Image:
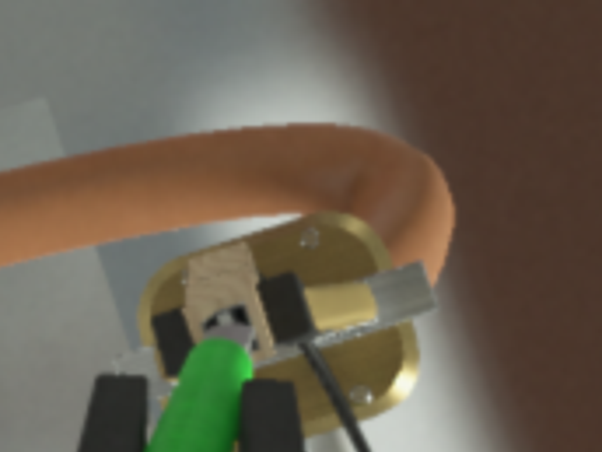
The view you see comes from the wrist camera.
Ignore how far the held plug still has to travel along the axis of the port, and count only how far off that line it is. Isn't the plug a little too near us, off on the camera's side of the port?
Yes
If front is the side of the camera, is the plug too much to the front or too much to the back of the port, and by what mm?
Too much to the front, 1 mm.
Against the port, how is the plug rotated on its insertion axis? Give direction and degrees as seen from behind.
Clockwise 21°
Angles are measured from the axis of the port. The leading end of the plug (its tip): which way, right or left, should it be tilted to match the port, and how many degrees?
Left, 8°
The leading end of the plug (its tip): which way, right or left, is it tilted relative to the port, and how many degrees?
Right, 8°
